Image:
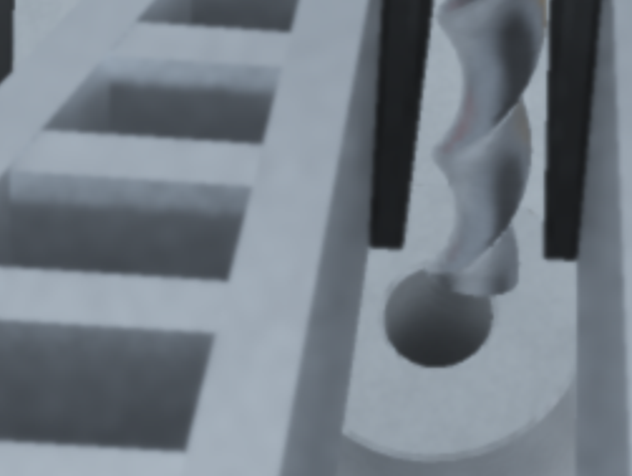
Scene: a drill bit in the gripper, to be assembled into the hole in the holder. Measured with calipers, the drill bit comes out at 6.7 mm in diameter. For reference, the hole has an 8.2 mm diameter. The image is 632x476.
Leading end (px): (471, 275)
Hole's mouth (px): (438, 314)
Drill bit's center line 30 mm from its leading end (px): (487, 56)
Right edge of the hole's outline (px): (492, 309)
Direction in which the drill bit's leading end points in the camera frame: [-0.08, 0.61, 0.78]
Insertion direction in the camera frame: [-0.03, 0.61, 0.79]
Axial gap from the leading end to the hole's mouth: 9 mm
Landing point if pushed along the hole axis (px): (474, 327)
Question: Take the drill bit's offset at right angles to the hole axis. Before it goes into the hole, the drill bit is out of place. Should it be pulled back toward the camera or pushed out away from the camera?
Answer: Pushed out
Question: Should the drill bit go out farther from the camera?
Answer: Yes
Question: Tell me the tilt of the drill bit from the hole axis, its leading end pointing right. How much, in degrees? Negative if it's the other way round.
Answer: -3
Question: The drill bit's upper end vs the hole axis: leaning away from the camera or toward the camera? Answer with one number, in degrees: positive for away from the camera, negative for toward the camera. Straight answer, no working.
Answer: 0
